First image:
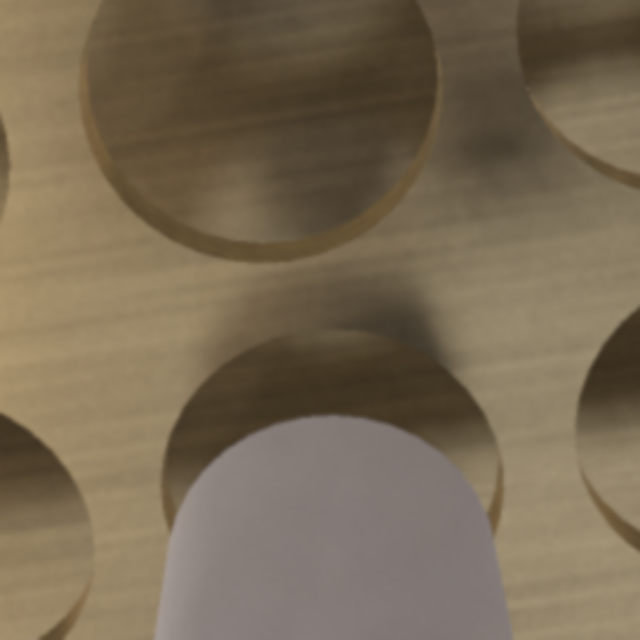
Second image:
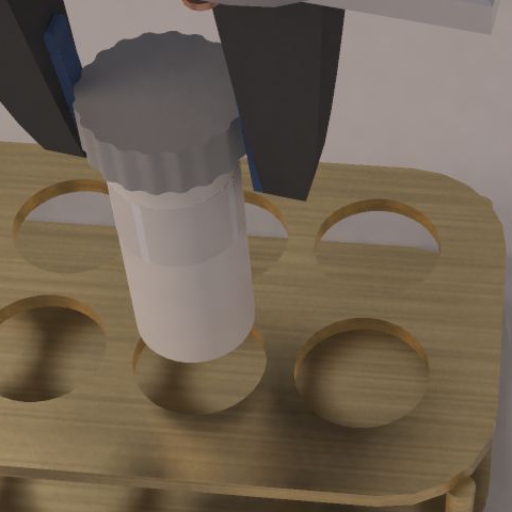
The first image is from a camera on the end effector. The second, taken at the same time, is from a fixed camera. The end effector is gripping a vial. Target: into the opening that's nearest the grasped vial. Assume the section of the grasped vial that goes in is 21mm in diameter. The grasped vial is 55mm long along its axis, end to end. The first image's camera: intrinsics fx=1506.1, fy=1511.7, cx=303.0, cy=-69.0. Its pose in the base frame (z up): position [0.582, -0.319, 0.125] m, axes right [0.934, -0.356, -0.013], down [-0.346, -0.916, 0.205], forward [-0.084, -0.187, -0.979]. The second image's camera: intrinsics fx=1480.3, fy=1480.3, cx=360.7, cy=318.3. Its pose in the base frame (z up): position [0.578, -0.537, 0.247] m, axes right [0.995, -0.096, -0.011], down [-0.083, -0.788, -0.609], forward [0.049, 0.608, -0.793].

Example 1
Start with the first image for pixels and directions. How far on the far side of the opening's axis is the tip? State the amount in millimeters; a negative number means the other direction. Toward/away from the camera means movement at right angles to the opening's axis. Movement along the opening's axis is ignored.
-1.6
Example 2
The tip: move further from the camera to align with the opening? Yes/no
Yes
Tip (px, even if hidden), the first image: (331, 556)
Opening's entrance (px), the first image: (332, 488)
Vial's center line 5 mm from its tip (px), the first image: (332, 606)
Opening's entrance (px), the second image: (199, 359)
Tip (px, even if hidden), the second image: (196, 318)
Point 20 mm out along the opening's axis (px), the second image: (188, 290)
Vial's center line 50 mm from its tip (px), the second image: (165, 116)
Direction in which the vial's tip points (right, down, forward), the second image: [0.01, 0.61, 0.79]
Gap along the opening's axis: 10.2 mm
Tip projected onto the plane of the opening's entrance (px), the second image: (202, 352)
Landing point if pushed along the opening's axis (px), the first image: (330, 468)
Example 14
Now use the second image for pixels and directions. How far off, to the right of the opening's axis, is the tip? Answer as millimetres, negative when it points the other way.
+0.6
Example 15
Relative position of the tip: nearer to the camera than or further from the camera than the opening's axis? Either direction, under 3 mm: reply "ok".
ok
